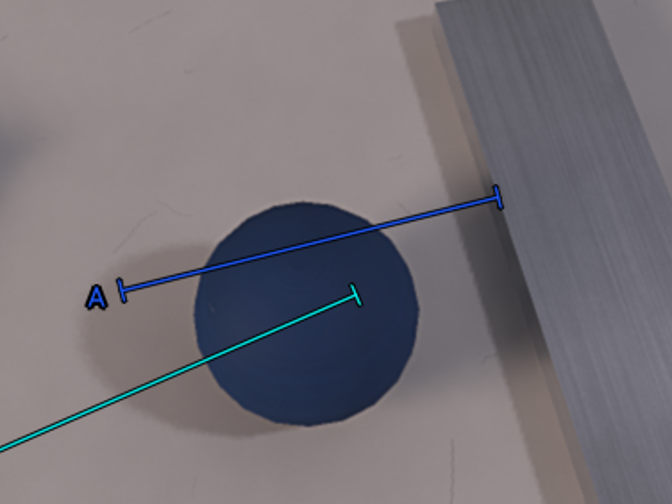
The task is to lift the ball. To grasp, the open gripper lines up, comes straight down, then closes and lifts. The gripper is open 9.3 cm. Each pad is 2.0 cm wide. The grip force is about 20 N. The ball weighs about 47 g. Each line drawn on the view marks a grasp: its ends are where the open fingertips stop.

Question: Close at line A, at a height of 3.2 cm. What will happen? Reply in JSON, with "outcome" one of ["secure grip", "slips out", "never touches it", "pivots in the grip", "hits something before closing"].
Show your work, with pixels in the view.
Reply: Open fingertips: (121, 290) and (498, 197)
Way in: clear.
The fingers overlap it by 2.0 cm from their tips.
Width at the pads: 4.9 cm
Once gripped, the pads press on it about 15° from head-on.
Weight: about 47 g
Center of mass: (306, 315), 1.5 cm horizontally from the middle of where it's gripped
The pads can hold that.
Answer: {"outcome": "secure grip"}
